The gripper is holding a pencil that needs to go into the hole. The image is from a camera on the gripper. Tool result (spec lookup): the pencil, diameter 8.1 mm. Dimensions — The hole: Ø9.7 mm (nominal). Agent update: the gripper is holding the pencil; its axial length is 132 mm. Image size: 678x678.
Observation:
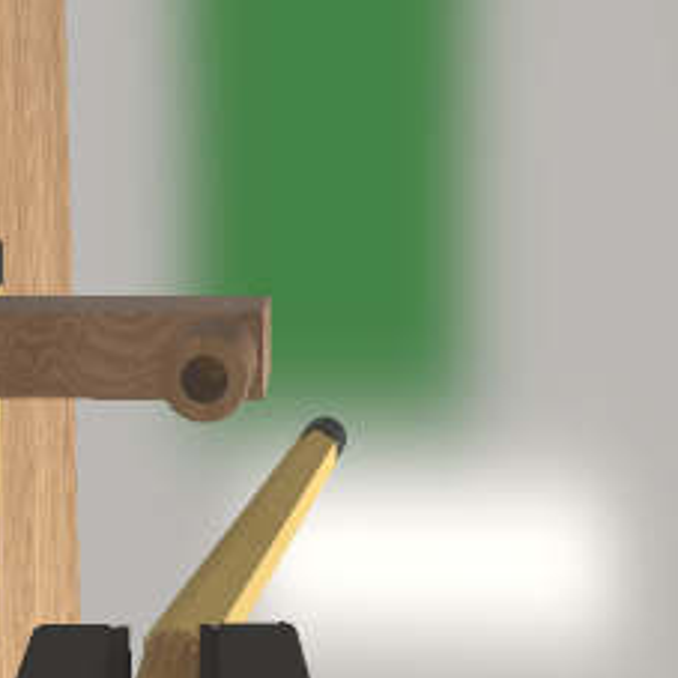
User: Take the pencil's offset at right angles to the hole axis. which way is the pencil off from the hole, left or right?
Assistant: right
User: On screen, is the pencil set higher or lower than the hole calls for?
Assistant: lower
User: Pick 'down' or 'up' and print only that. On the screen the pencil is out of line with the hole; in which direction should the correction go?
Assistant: up
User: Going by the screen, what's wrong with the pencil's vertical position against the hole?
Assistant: It's low
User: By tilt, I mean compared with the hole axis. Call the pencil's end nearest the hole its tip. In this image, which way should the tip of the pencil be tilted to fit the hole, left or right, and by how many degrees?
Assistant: Left, 8.2 degrees
